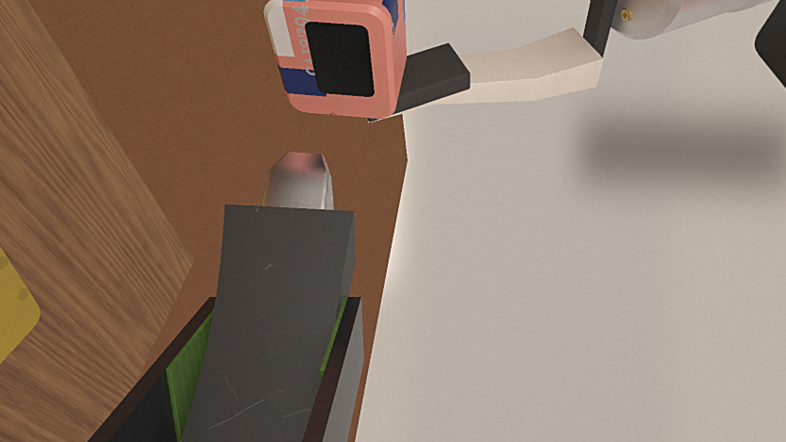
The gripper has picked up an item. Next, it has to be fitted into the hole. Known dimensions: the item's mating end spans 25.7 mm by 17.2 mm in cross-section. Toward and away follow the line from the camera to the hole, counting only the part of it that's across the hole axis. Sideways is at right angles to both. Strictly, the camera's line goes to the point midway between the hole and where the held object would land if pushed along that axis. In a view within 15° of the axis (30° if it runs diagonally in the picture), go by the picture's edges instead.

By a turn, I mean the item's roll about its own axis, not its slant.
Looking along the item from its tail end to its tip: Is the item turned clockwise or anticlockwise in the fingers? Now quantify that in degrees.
clockwise, 6°

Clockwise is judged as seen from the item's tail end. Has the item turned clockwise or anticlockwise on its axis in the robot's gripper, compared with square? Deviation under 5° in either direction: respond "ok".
clockwise
